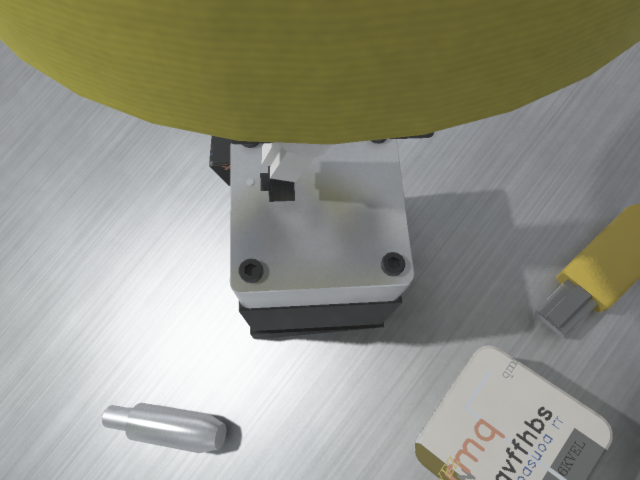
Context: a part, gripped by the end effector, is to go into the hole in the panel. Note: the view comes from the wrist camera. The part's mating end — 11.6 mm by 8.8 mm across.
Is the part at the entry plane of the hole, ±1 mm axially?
no
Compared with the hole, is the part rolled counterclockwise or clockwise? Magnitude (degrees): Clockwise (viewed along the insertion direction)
3 degrees clockwise
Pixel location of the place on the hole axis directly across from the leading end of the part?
(279, 162)
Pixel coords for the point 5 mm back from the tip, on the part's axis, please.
(288, 150)
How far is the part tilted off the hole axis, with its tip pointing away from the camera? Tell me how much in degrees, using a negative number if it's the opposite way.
4
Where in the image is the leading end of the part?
(282, 159)
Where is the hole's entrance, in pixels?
(281, 181)
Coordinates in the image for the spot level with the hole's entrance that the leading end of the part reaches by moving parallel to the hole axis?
(284, 178)
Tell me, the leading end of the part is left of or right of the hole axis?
right
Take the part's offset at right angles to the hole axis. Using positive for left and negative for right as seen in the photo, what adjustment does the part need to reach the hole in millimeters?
+0.9 mm
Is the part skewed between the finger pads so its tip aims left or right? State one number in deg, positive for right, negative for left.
-23
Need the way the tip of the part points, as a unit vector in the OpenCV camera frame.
[-0.36, 0.28, 0.89]
